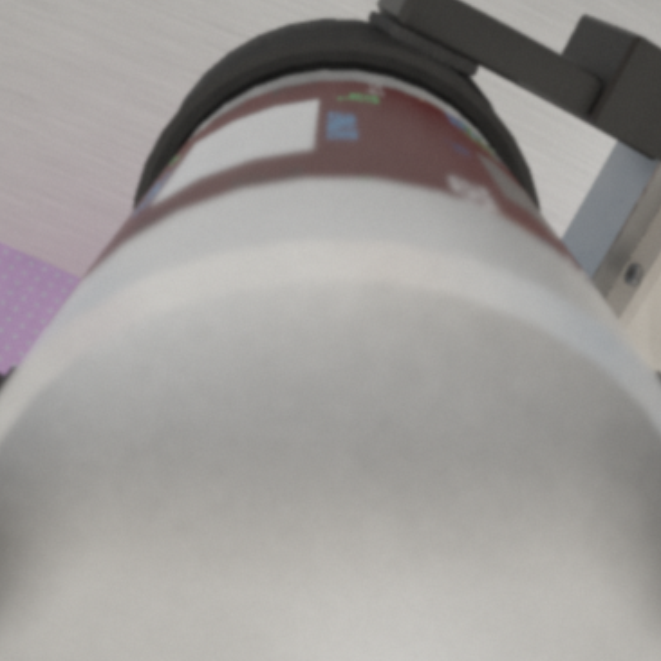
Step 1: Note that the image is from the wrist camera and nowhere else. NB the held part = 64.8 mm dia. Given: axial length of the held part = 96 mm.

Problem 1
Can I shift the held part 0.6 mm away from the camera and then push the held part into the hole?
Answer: No. That move goes the wrong way. Shift the held part 0.6 mm toward the camera. Then push it straight in.
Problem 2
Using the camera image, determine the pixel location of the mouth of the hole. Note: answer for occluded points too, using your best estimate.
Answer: (336, 249)
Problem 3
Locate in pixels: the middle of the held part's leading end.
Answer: (336, 254)
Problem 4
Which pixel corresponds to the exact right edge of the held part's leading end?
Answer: (509, 256)
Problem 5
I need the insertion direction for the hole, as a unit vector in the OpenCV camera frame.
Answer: [0.06, -0.43, 0.90]
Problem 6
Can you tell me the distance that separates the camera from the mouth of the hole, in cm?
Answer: 15.9 cm
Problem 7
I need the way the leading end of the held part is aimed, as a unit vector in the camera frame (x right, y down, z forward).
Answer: [0.06, -0.43, 0.90]
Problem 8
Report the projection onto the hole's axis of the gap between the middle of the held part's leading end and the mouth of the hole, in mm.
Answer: 1.2 mm
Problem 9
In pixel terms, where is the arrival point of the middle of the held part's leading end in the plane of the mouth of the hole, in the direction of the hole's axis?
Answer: (336, 252)
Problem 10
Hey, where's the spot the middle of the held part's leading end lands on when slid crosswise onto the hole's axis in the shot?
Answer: (336, 251)
